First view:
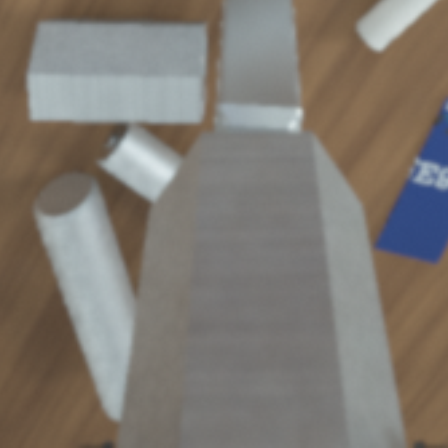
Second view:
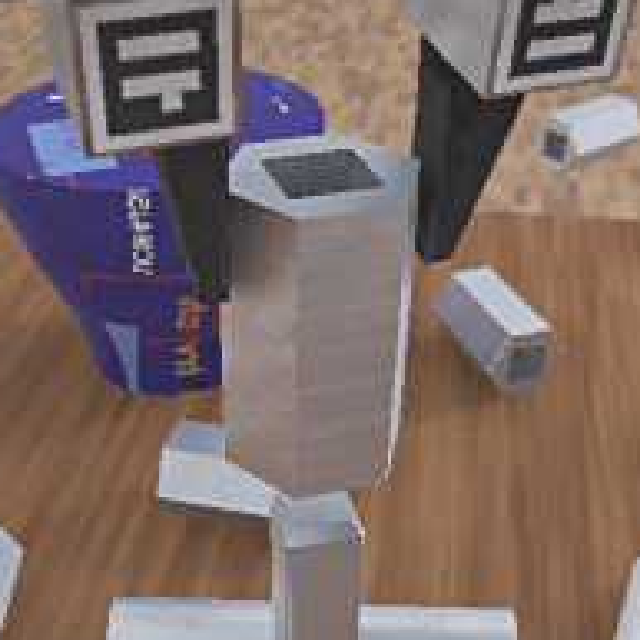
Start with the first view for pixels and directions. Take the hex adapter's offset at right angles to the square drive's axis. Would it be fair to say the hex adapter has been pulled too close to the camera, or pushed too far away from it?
pulled

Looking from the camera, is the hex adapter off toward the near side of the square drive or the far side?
Near side

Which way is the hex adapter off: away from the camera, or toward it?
toward

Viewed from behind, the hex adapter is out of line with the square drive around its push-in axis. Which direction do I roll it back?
Clockwise

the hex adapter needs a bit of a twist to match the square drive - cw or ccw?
cw
